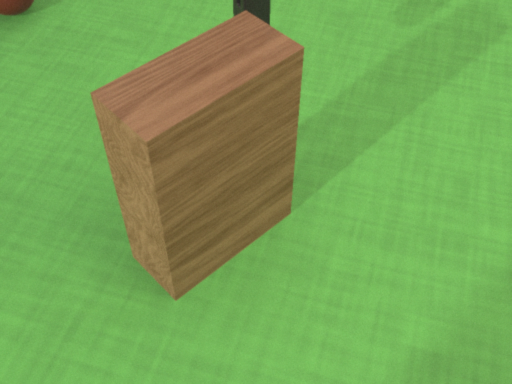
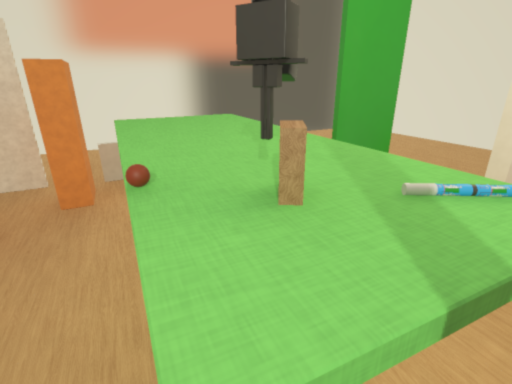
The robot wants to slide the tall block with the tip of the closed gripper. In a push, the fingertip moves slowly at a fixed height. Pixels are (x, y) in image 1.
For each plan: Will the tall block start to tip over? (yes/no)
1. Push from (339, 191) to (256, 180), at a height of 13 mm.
no
